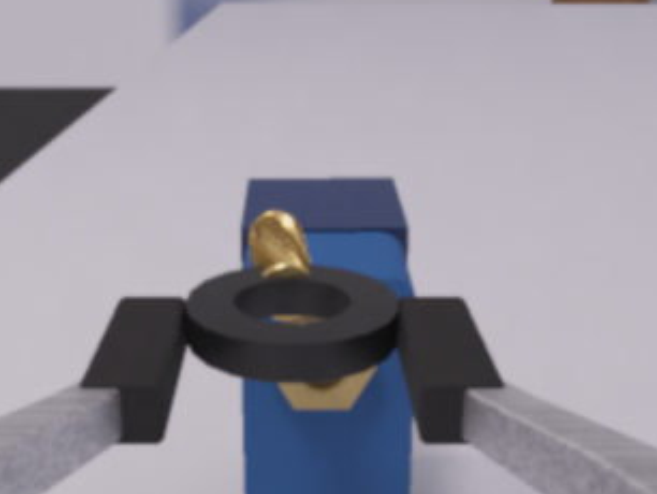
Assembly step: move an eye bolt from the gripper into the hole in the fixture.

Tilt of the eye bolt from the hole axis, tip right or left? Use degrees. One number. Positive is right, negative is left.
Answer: -5
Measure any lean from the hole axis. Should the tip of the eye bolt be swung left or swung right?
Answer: It should be swung right.
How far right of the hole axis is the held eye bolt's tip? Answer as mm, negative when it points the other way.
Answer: -8.6
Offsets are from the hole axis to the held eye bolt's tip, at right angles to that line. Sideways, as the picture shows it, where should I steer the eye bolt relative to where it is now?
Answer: Further right
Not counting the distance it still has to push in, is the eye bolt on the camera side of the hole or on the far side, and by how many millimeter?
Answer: On the camera side, 28.9 mm.
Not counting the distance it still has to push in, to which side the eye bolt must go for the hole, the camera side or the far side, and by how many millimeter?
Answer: To the far side, 28.9 mm.
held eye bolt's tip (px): (275, 235)
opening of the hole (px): (322, 366)
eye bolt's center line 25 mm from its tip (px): (285, 285)
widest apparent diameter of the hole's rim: 54 px
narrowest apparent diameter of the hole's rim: 49 px
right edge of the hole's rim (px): (349, 366)
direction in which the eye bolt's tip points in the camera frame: [-0.08, -0.34, 0.94]
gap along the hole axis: 5.3 mm
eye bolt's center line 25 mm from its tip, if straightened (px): (272, 285)
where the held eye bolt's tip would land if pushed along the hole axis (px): (276, 226)
